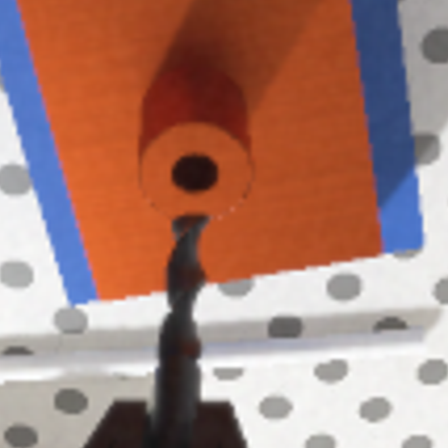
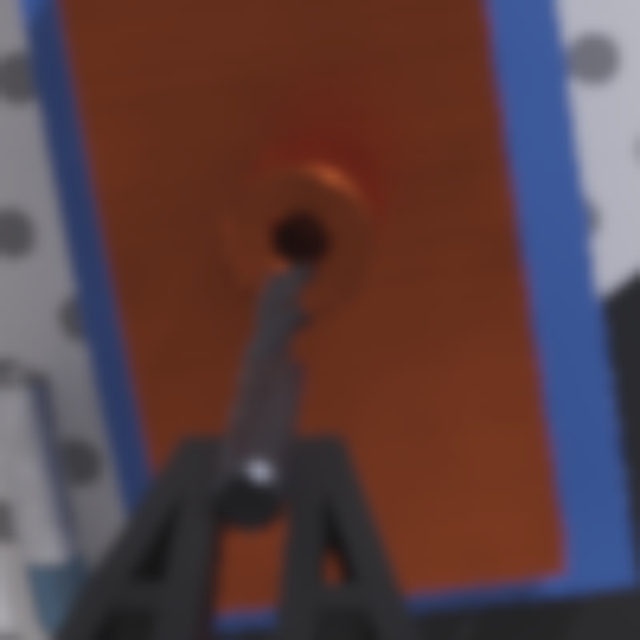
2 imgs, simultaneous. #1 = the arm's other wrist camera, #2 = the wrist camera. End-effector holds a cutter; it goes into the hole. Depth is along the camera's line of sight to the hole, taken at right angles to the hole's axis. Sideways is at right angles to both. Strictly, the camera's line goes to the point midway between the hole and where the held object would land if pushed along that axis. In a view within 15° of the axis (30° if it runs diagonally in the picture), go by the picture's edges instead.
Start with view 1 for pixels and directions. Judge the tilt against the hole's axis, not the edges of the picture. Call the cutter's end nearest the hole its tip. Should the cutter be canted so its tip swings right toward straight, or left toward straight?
Left
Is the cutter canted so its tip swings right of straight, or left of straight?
Right
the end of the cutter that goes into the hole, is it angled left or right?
right
